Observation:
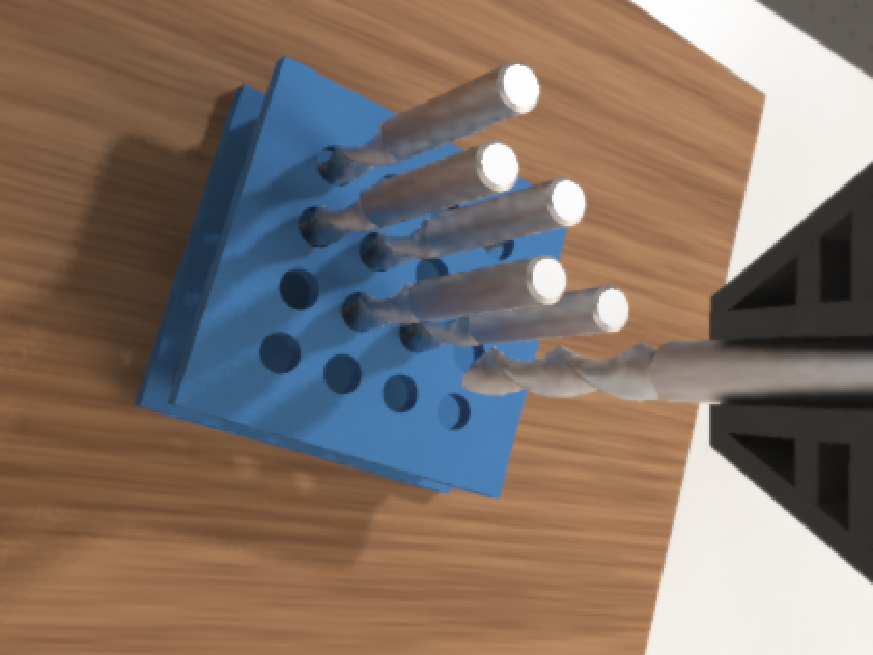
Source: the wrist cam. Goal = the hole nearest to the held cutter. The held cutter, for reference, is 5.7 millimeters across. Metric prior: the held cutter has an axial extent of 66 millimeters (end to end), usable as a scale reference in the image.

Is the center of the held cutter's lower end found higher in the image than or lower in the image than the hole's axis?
Lower
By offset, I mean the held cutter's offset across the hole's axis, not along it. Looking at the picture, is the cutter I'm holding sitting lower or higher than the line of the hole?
lower
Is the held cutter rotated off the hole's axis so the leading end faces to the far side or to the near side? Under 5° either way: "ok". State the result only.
ok
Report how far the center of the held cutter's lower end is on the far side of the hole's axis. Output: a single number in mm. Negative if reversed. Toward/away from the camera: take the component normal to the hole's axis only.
0
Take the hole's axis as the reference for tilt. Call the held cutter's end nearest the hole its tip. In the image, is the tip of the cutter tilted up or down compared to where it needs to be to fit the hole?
up
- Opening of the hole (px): (342, 373)
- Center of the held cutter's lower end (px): (478, 371)
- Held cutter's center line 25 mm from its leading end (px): (599, 371)
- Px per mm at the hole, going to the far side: 6.4
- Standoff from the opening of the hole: 39 mm
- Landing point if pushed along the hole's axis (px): (342, 380)
